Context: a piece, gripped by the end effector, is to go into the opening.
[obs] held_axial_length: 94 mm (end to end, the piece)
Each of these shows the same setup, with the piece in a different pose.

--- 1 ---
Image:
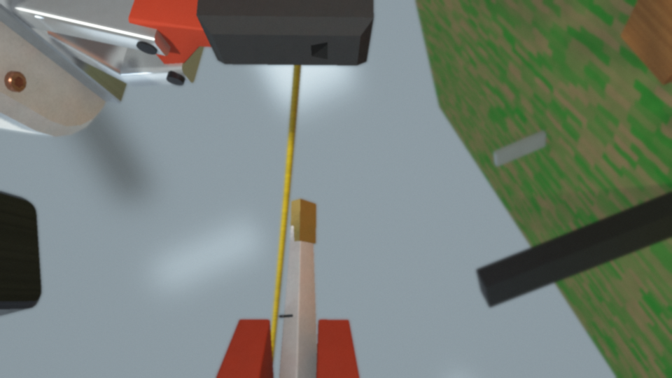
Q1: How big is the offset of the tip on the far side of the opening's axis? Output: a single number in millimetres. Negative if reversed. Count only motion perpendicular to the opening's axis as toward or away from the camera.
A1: 7.6
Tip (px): (302, 201)

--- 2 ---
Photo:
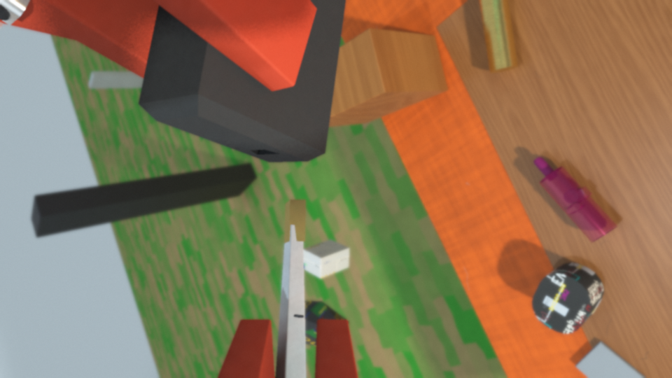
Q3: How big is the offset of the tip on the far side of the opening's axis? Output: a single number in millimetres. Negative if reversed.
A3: 1.6
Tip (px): (294, 201)

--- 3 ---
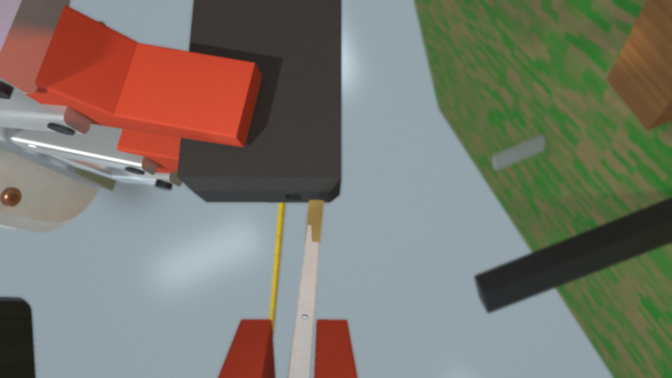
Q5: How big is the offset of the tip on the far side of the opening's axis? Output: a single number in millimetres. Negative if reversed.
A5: -5.7
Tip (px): (316, 202)

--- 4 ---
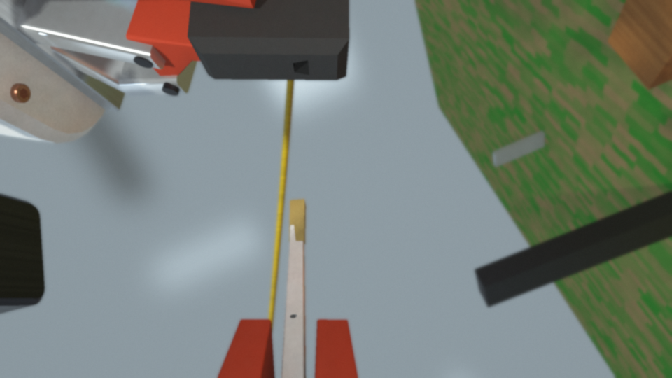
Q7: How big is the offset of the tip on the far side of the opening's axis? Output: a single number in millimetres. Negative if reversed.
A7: 0.0
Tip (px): (298, 201)

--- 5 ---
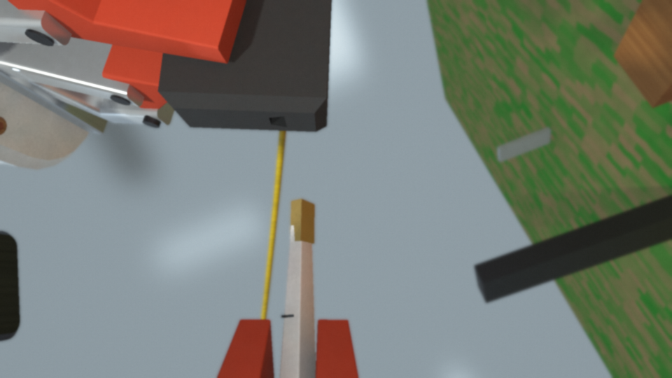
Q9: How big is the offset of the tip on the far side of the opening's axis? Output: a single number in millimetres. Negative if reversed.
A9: -0.7
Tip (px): (302, 201)

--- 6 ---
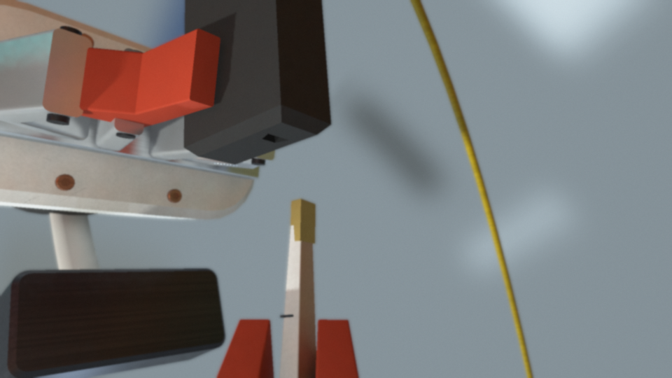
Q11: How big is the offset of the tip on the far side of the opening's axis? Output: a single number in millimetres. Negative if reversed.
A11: -4.6
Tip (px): (302, 201)

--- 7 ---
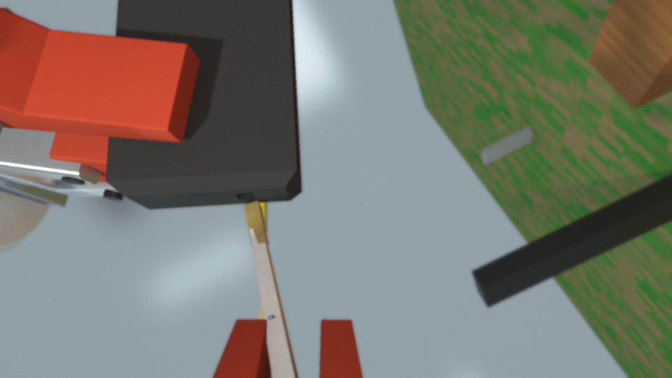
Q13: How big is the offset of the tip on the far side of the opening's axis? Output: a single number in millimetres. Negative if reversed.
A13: 4.8
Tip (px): (252, 204)

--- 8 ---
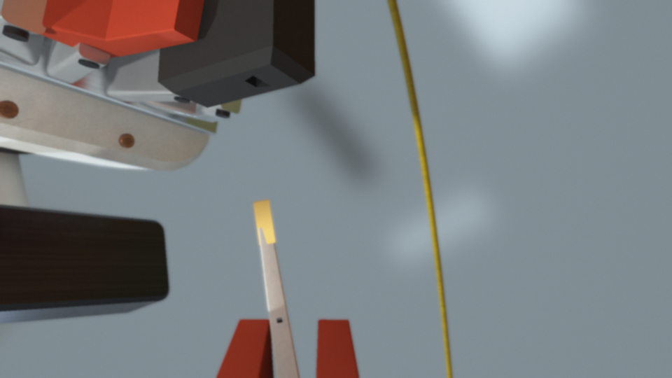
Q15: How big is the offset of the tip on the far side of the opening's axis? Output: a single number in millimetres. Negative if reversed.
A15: -5.7
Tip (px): (260, 202)
